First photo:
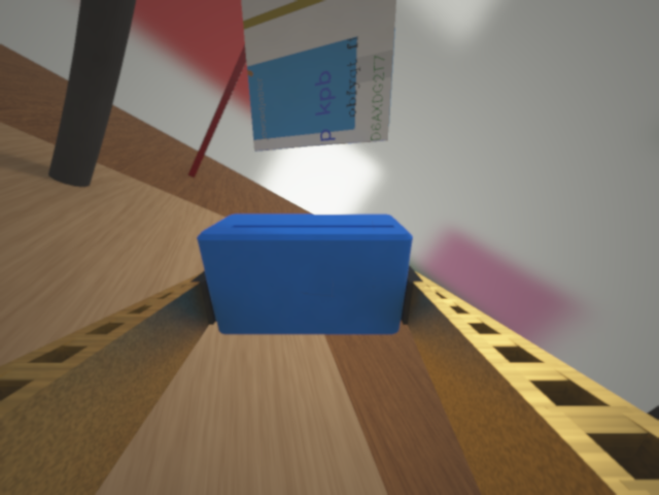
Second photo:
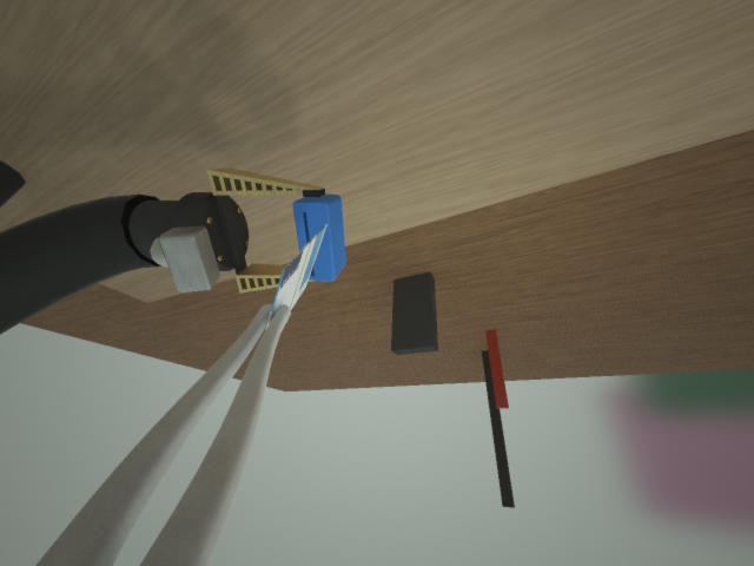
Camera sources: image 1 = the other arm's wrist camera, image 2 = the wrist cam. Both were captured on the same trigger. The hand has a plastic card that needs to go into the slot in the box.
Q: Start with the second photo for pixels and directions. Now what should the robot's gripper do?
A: Tilt the plastic card's back end 6.6° to the left, pivoting on its leading end. Twist it 23.5° anticlockwise, as seen from its back end. Move the plastic card 15.6 mm to the left. Then push it straight in.
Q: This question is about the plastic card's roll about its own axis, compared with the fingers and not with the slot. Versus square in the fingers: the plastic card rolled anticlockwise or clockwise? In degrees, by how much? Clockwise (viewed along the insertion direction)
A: Clockwise, 23.5°
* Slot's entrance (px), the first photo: (313, 226)
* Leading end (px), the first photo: (313, 146)
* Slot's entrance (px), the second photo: (308, 246)
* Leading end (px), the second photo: (315, 256)
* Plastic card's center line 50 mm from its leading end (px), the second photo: (294, 285)
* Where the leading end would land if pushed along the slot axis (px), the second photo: (326, 246)
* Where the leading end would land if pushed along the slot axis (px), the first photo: (314, 215)
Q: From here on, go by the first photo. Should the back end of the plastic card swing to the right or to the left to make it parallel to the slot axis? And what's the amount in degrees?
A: Left, 0.3°
